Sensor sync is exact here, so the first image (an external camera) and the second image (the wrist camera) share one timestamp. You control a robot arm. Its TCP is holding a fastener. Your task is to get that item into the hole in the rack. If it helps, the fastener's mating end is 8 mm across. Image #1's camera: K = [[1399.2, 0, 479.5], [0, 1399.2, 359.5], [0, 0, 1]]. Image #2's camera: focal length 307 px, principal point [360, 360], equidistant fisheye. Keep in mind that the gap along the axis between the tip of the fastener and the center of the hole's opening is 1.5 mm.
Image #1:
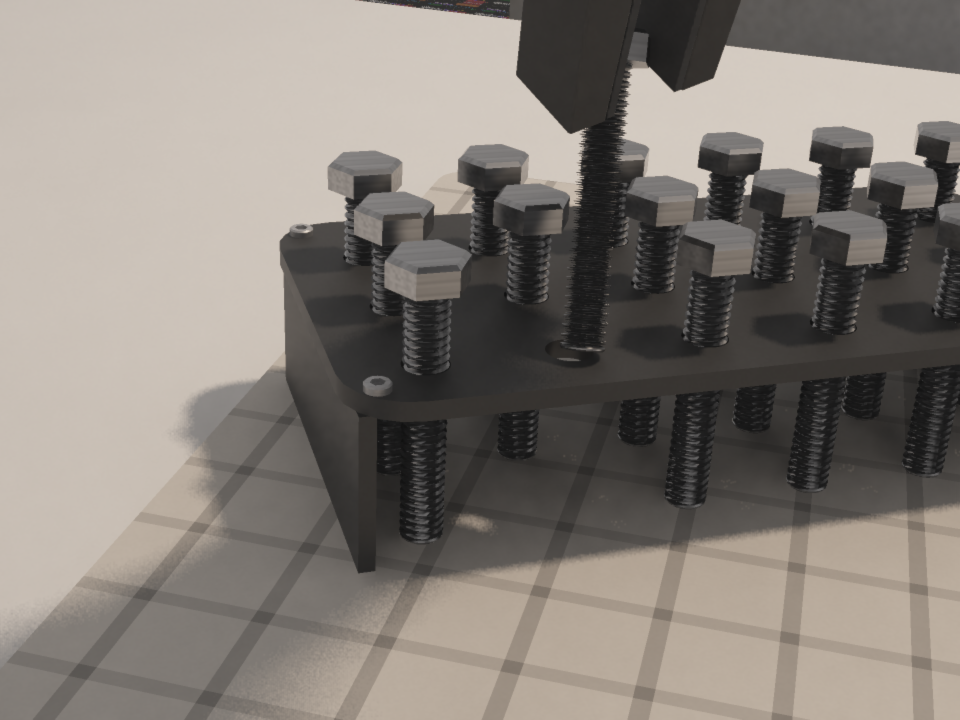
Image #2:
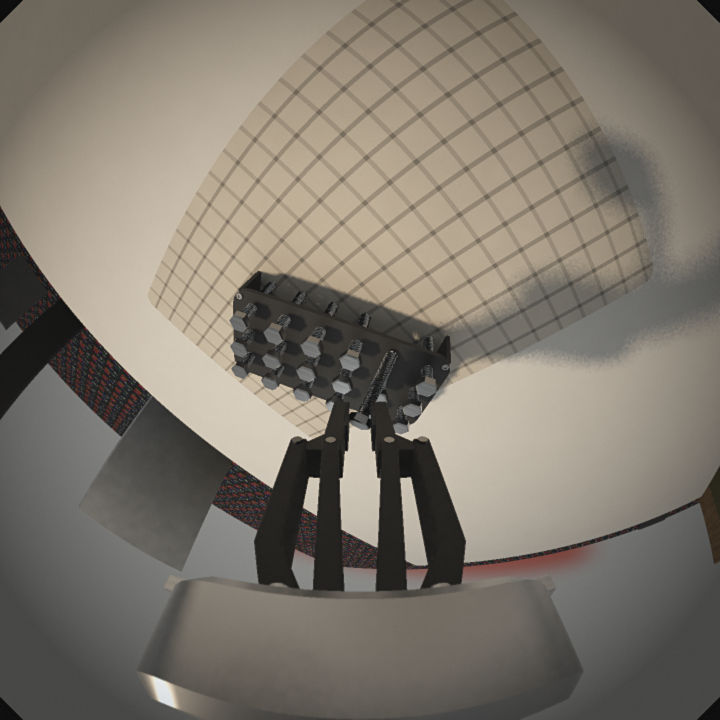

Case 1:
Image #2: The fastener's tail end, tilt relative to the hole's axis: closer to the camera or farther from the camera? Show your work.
If it were straight, the fastener would be seen about 40° from end-on
It's seen about 59° from end-on
Its tail end leans 59 - 40 = 19° farther from the camera, so its leading end points closer to the camera
=> farther

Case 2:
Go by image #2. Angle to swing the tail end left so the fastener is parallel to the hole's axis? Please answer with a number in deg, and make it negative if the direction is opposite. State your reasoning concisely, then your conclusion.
Leading end at [392, 354]
50 mm back along its center line: [360, 420]
If it were straight, that would be at [380, 412]
The difference has a component of 19.3 px left
At about 1.78 px/mm, that's 19.3 / 1.78 = 10.8 mm
Its tail end leans asin(10.8 / 50) = 12° that way, so its leading end points right
=> -12

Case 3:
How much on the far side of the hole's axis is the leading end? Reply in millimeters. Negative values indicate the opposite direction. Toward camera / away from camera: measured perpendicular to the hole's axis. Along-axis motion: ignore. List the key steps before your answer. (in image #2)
Image #2: leading end at [392, 354], hole at [392, 356]
Image #1: leading end at [582, 350], hole at [569, 350]
Let g be the gap along the axis, d the offset away from image #2's camera, and s the offset to the right in image #2
s ≈ -0.4 mm
In image #2 it looks -1.6 mm out along the axis: 0.65 g + 0.76 d = -1.6
In image #1 it looks 0.2 mm out along the axis: 0.9 g + 0.37 d - 0.24 s = 0.2
Solving: g = 1.5 mm, d = -3.4 mm
=> -3.4
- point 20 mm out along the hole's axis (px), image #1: [578, 241]
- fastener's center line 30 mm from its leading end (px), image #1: [599, 171]
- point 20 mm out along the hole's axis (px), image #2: [388, 377]
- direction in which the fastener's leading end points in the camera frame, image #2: [0.42, -0.78, 0.46]
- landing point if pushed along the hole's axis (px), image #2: [392, 352]
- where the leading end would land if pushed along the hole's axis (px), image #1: [581, 357]
